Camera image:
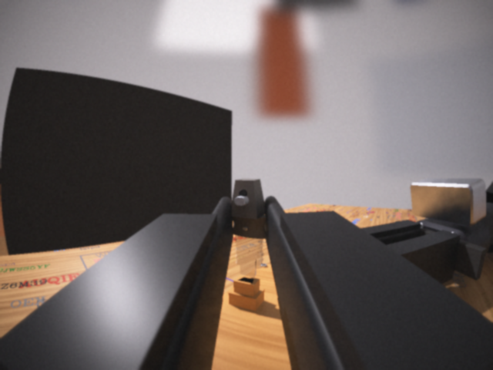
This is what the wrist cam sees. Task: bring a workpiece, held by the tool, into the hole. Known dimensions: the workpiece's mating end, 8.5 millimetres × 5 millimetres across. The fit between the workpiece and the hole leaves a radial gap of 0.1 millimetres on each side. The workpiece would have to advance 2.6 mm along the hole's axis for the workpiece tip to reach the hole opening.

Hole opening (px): (246, 279)
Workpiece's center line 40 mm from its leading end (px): (248, 199)
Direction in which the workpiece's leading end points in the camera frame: [0.02, 0.99, 0.13]
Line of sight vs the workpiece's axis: 60°
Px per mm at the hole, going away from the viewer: 0.8
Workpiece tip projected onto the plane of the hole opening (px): (249, 278)
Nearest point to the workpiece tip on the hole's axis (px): (246, 275)

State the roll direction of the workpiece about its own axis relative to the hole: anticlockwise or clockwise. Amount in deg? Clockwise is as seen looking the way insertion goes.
Unclear from this view: somewhere between 17° clockwise and 12° anticlockwise. I'd look again from closer, or from another side.

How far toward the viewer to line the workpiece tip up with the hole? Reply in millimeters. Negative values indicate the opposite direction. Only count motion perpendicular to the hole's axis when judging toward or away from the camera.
2

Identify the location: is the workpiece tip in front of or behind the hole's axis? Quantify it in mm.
Behind, 2 mm

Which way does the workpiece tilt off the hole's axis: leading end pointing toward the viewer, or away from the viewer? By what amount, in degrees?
Away, 5°

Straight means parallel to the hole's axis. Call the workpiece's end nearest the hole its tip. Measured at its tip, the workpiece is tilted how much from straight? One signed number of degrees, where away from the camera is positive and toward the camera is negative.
+5°
